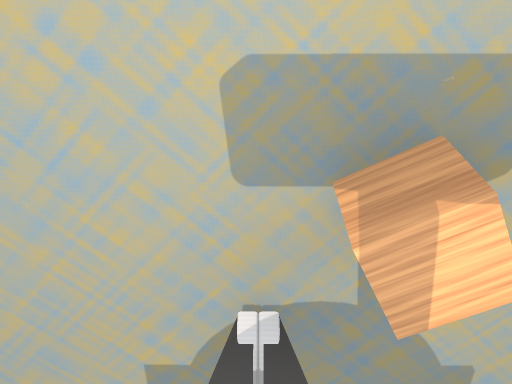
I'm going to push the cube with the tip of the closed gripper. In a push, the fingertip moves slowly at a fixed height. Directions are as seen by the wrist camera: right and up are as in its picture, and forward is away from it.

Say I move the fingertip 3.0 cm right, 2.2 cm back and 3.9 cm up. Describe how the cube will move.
It slides, and turns clockwise by about 25° (seen from above).
